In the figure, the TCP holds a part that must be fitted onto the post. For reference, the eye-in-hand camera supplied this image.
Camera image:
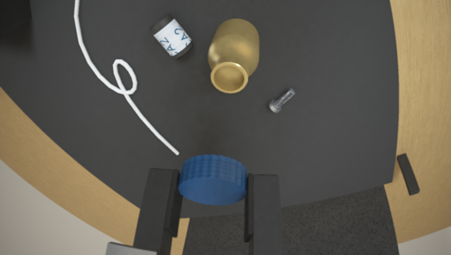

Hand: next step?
Swing the part's rear end 5° to the left and 4° toward the viewer, pivoting on its leading end. Move the part 2 mm to the left and 1 mm toward the viewer. Then slide it straight on.
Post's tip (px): x=228, y=78
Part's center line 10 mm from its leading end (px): x=212, y=191
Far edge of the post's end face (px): x=226, y=92
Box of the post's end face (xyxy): [211, 63, 247, 93]
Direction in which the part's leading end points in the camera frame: [0.05, -0.77, 0.64]
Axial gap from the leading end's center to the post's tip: 79 mm
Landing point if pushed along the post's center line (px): x=231, y=80
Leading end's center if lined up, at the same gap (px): x=210, y=170
